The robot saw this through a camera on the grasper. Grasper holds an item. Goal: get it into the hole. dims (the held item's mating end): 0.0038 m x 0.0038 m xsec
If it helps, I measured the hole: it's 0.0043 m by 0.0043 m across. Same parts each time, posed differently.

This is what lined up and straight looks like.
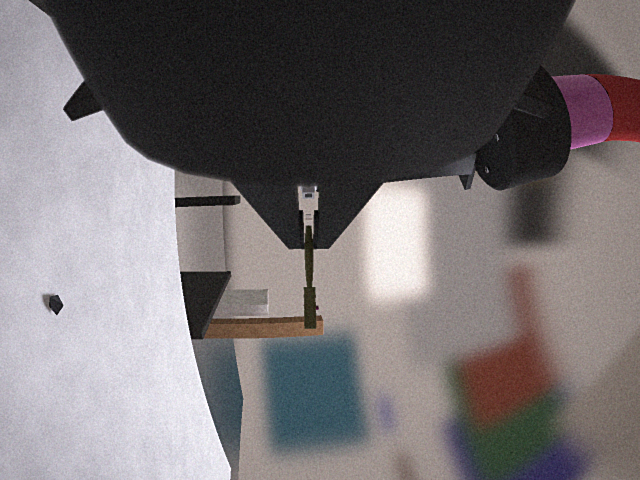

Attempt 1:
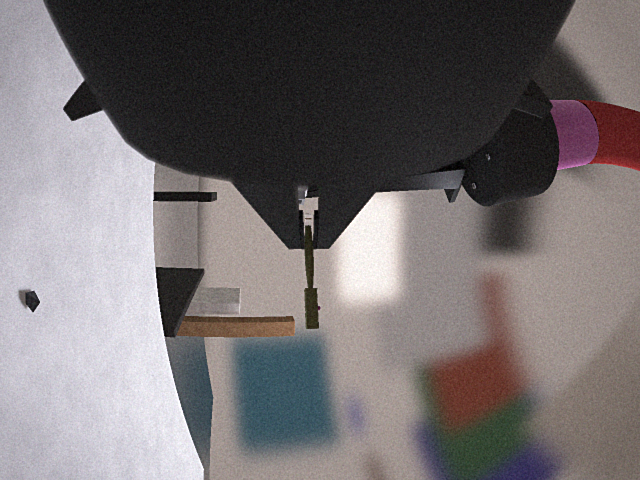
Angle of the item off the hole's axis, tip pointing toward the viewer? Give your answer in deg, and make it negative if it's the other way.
2.8

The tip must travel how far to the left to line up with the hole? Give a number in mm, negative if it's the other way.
6

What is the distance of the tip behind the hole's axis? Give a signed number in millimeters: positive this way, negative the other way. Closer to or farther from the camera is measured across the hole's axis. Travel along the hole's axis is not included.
-3

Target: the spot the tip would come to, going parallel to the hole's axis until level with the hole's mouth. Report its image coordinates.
(307,199)

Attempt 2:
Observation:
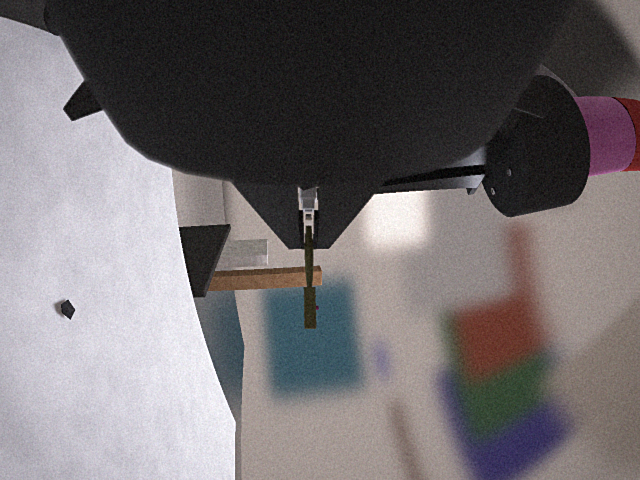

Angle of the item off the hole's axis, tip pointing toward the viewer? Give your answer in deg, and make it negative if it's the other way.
-11.8

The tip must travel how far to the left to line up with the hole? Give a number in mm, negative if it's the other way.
0

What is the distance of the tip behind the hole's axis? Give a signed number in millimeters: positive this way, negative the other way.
-3

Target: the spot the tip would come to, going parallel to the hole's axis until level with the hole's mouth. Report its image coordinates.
(308,209)

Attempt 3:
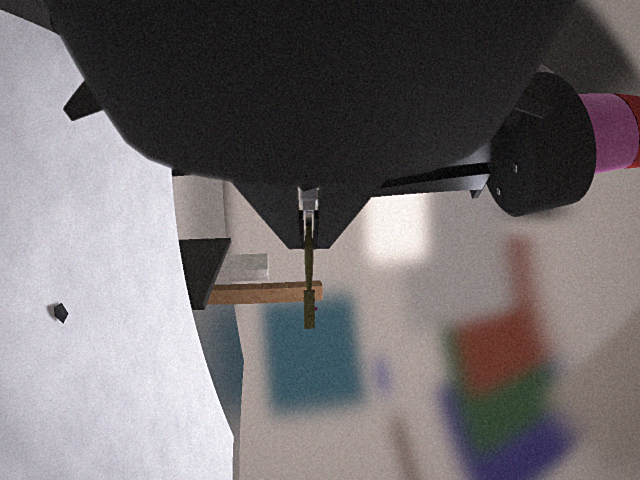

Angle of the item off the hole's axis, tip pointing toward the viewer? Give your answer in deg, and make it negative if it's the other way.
10.6

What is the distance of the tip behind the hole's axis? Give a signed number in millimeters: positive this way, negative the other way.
-4

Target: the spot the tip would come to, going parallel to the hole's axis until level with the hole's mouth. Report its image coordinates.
(308,210)

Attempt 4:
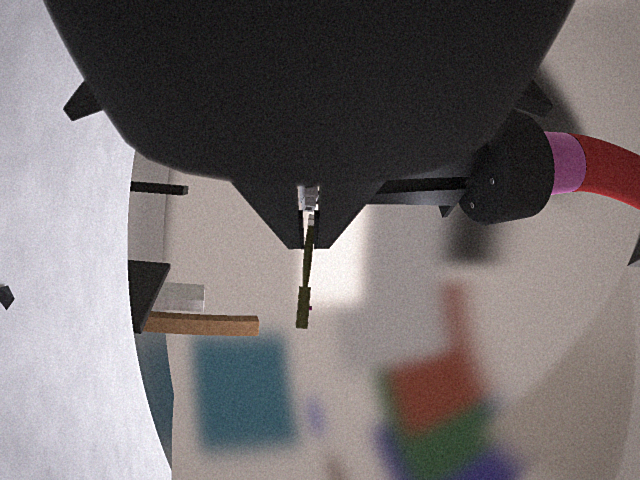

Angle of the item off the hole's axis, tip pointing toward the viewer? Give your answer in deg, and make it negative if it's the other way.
-0.3

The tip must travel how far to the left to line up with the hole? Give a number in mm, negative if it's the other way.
2

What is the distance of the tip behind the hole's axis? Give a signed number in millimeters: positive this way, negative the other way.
-2

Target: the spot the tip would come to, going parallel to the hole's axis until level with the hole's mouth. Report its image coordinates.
(311,207)

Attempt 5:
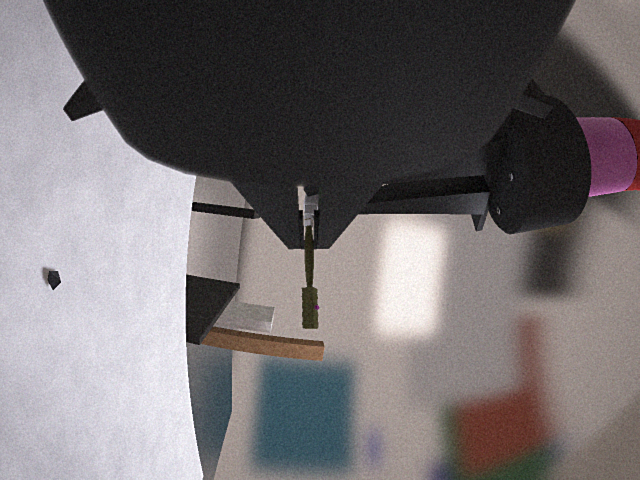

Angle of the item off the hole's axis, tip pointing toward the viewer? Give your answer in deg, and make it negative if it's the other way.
4.4

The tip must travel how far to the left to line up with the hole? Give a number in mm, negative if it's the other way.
-1

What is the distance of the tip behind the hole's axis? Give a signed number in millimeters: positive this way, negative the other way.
-3

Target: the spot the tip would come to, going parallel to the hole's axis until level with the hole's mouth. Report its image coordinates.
(308,213)
